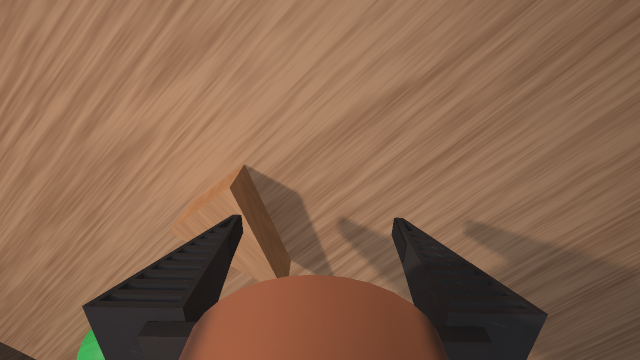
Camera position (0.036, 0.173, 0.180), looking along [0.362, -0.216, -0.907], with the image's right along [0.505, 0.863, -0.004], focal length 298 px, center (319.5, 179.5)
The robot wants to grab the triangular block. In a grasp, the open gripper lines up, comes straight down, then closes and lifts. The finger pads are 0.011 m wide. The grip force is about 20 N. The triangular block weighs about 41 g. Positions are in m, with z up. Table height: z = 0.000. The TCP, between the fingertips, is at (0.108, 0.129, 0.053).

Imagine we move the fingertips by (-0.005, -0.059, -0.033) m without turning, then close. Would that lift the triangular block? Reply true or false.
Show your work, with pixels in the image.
Open fingertips: (176, 229) and (294, 231)
Their height above the table: 0.020 m
Way in: clear.
The fingers overlap it by 0.015 m from their tips.
Width at the pads: 0.046 m
Once gripped, the pads press on it about 15° from head-on.
Weight: about 41 g
Center of mass: (237, 225), 0.005 m horizontally from the middle of where it's gripped
The pads can hold that.
Answer: true

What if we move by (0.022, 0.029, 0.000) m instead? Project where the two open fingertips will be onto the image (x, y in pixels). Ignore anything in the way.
(313, 230) and (461, 233)

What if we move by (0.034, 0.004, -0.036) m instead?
(291, 228) and (407, 230)

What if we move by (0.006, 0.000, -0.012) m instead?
(253, 219) and (392, 221)

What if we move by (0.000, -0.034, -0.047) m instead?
(218, 206) and (331, 209)

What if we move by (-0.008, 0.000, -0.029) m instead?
(245, 186) and (375, 188)

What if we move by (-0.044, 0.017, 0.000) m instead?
(213, 134) and (385, 137)
